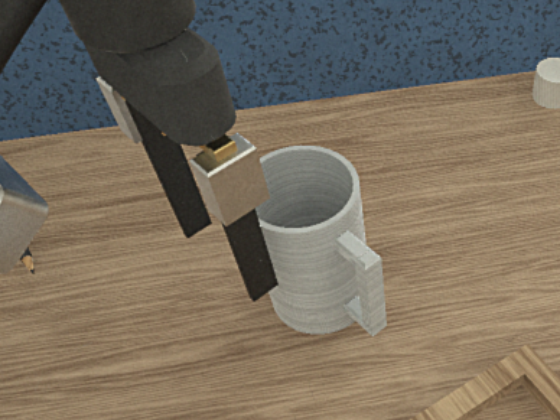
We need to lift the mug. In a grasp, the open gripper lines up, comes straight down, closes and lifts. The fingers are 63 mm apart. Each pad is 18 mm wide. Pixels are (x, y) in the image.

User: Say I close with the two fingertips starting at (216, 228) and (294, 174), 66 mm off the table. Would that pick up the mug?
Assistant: No.
